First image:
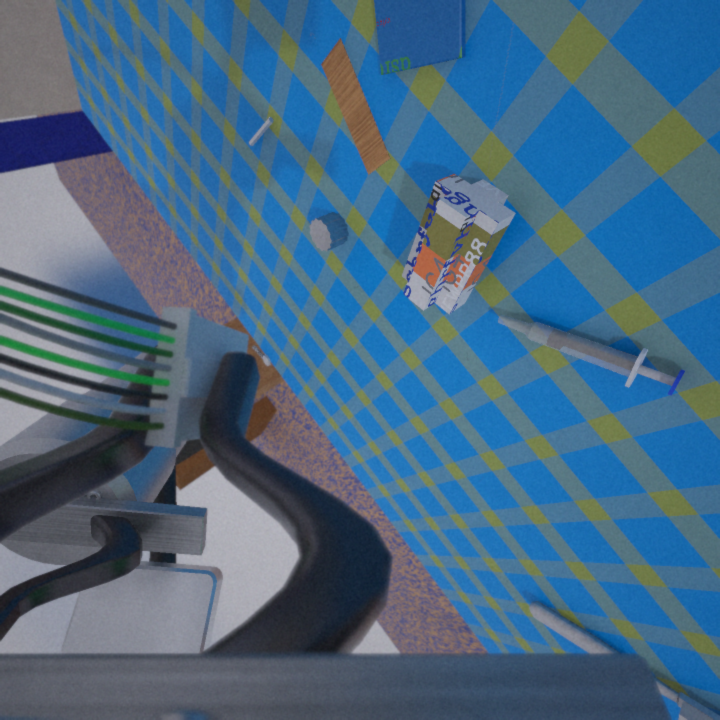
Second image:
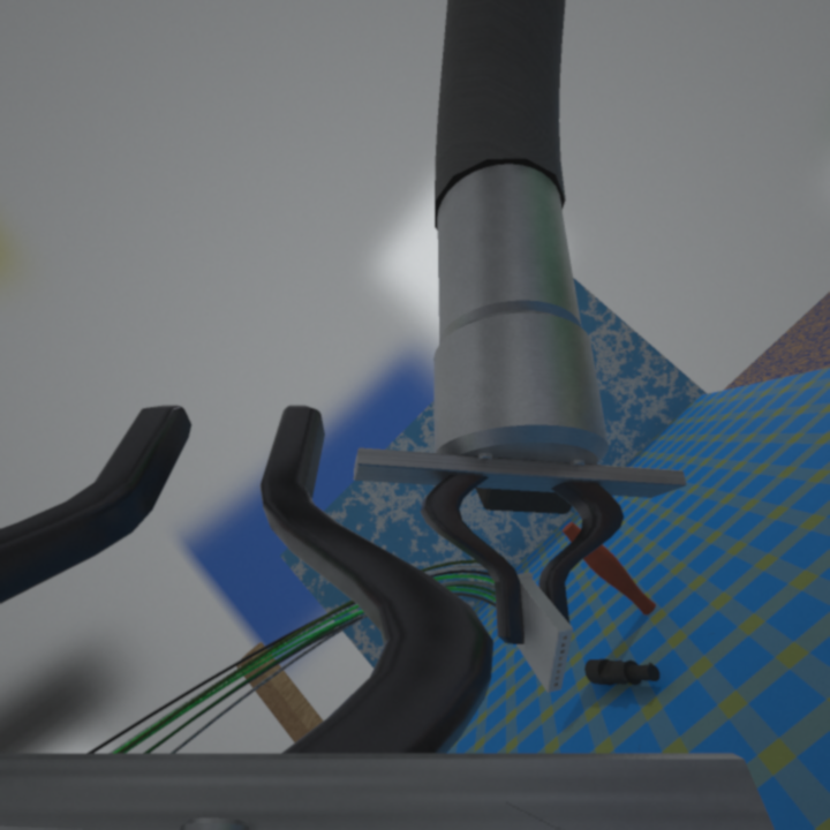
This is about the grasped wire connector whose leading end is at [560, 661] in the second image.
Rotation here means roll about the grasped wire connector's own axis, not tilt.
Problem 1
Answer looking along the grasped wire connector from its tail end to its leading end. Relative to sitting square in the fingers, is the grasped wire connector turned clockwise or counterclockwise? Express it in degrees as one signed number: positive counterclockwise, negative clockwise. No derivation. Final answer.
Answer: -4.7
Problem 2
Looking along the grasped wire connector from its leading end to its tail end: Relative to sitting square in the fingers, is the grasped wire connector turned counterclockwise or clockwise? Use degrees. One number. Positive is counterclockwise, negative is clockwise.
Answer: 4.7
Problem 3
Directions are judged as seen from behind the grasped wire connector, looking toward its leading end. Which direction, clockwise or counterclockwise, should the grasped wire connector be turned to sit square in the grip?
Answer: counterclockwise
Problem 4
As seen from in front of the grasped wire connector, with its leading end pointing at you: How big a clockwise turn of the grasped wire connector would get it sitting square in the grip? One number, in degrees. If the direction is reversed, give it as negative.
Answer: 4.7
